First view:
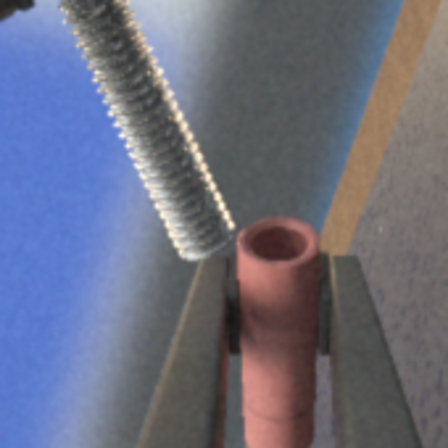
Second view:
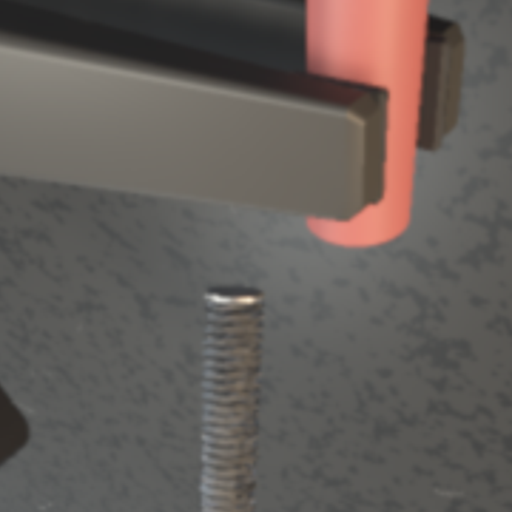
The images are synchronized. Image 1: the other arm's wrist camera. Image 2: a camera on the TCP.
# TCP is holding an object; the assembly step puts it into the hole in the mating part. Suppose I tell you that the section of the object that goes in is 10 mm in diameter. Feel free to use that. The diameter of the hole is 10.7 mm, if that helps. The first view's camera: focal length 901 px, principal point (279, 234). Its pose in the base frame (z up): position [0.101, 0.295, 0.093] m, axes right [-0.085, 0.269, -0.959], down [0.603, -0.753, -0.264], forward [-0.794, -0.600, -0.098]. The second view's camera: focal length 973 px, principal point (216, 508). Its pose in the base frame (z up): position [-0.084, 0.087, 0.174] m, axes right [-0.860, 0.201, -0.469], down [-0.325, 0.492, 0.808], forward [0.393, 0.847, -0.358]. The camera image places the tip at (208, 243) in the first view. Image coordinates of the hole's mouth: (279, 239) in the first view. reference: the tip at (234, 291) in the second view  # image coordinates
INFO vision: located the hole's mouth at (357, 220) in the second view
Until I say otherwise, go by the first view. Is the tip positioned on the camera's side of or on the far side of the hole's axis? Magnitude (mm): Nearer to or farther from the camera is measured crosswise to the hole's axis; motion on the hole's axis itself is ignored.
camera's side, 14.7 mm

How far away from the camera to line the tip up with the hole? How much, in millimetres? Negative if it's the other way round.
14.7

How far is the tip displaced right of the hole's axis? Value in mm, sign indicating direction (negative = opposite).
-12.2

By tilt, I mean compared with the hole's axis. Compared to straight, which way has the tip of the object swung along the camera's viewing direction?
Toward the camera

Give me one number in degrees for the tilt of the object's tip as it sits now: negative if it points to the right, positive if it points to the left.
-20.4°

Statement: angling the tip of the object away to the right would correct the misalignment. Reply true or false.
false

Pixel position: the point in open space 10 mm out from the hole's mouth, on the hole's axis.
(279, 195)

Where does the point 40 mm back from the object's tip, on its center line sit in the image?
(99, 17)

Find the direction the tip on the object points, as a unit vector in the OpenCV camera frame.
[0.36, 0.82, 0.44]

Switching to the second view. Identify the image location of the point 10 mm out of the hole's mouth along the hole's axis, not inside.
(354, 277)

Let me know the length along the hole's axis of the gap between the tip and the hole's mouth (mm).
10.9 mm

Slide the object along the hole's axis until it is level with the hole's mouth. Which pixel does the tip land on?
(231, 229)

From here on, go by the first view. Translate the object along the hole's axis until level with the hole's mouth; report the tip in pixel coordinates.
(211, 294)

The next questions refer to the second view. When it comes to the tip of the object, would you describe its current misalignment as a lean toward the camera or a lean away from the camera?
Away

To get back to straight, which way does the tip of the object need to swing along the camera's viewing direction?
Toward the camera
